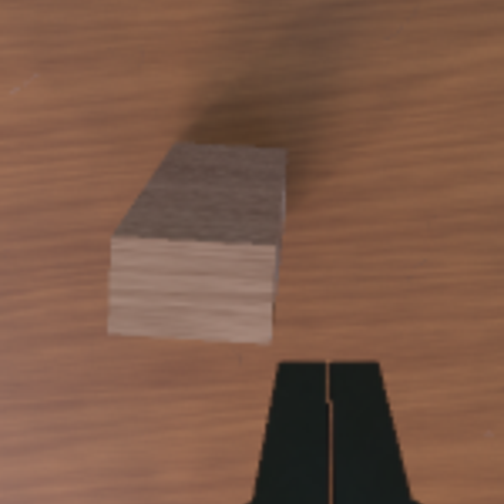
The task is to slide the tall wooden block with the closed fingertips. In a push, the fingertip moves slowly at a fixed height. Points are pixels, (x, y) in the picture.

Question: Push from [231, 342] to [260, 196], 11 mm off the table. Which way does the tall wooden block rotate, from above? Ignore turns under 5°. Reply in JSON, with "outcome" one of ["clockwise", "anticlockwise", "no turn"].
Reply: {"outcome": "anticlockwise"}
